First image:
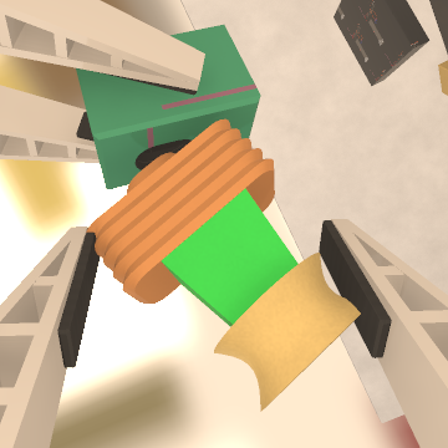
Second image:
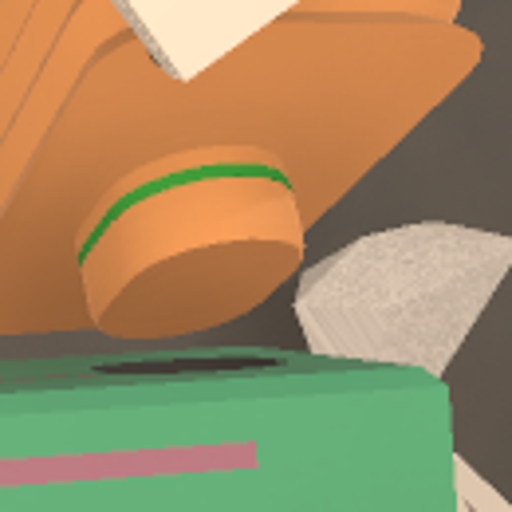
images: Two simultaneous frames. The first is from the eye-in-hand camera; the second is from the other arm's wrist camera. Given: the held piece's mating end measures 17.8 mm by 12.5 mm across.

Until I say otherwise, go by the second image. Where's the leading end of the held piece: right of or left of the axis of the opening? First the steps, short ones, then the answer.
Tip at (197, 292), opening at (186, 365)
Gap along the axis ≈ 5.0 mm
Pushed straight in, it lands at (202, 368)
Its miss has a component of 15.4 px right
Scale that way ≈ 14.76 px/mm
Offset = 15.4 / 14.76 = 1.0 mm
So: Right

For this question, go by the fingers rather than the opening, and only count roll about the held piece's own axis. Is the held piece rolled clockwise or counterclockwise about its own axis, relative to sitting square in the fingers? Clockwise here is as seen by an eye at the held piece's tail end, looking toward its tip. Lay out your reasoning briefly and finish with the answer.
Across its tip, its midline runs from (114, 297) to (277, 287)
Square in the fingers, that would run from (109, 306) to (283, 279)
So it's rolled about 14° counterclockwise
So: Counterclockwise

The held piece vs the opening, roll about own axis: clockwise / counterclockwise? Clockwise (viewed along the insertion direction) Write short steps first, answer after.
Across its tip, its midline runs from (114, 297) to (277, 287)
Matched to the opening, that would run from (110, 305) to (283, 279)
So it's rolled about 13° counterclockwise
So: Counterclockwise

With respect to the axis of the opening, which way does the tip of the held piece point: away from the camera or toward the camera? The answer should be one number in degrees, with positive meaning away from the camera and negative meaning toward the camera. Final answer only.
-20

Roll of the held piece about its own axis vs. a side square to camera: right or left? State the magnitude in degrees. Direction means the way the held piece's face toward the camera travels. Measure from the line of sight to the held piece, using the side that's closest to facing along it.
Right, 27 degrees

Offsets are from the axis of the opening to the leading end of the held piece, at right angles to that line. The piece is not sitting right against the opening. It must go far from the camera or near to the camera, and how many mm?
Far from the camera, by 5.3 mm.

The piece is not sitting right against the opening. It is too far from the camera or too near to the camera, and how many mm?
Too near to the camera, by 5.3 mm.
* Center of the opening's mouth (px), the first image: (167, 155)
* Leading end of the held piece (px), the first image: (152, 175)
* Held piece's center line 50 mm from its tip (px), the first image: (290, 327)
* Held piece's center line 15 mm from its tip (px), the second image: (151, 95)
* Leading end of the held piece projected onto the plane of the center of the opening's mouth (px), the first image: (147, 160)

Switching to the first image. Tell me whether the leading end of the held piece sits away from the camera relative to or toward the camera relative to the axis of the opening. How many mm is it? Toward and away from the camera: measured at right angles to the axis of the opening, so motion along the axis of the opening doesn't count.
Toward, 0.9 mm

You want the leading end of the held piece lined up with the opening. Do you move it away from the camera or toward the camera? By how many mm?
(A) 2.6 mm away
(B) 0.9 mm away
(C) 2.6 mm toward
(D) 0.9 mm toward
B
